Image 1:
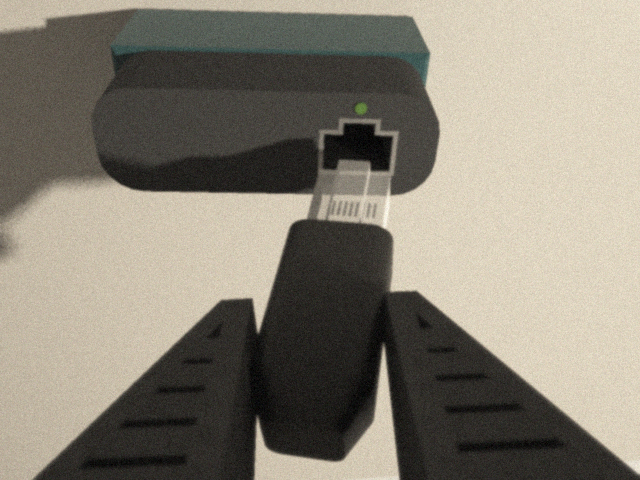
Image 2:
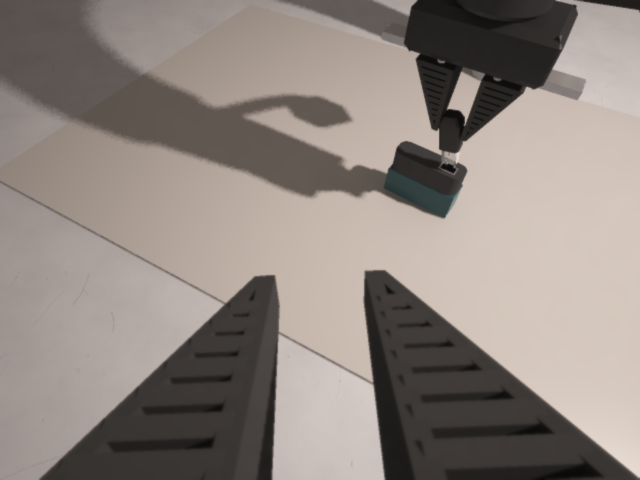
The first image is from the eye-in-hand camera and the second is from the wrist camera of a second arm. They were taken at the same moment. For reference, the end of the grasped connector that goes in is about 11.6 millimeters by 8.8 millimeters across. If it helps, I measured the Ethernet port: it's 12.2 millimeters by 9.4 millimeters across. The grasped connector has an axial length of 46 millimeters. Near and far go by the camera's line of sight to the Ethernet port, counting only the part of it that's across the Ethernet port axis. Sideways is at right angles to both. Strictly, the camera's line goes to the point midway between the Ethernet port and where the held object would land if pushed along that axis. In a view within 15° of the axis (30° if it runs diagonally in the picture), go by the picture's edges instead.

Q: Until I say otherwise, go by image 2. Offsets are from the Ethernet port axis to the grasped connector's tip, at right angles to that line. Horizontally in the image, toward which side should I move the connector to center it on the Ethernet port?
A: The right.
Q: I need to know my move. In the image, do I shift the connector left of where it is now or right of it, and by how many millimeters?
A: Right of it, 1.1 mm
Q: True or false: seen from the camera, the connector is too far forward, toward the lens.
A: True
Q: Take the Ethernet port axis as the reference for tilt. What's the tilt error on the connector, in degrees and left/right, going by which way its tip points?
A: 13° right
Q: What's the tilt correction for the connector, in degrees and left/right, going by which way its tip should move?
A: 13° left
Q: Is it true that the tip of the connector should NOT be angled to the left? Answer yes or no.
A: no
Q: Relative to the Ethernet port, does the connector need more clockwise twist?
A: Yes.
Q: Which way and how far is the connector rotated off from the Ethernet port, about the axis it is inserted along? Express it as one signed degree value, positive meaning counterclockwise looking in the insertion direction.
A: +4°
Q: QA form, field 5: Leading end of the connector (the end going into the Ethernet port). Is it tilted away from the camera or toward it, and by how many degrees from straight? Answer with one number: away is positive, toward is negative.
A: 9°
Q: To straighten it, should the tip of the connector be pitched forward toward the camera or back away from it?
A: The tip should be pitched forward toward the camera.
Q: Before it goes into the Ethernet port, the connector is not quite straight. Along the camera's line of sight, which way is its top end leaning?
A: Toward the camera
